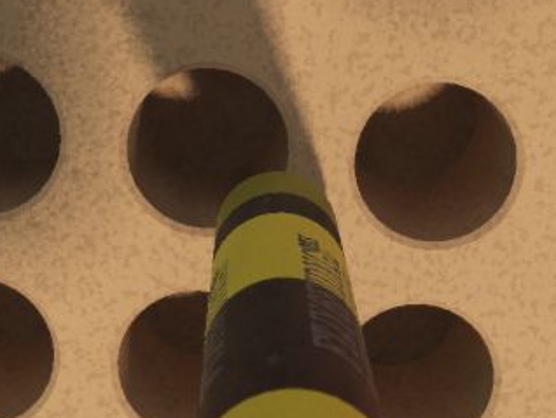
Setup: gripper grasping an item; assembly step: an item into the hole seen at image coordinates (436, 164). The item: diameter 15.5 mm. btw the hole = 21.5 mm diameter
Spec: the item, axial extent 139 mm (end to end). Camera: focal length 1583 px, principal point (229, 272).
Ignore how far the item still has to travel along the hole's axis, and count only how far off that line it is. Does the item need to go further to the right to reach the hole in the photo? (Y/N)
Y

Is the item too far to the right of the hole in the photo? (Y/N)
N

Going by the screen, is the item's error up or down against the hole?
The error is down on the screen.

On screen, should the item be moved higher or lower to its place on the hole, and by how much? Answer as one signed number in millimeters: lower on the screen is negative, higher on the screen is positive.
+7 mm

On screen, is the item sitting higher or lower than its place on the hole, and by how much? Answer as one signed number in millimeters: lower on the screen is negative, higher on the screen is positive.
-7 mm
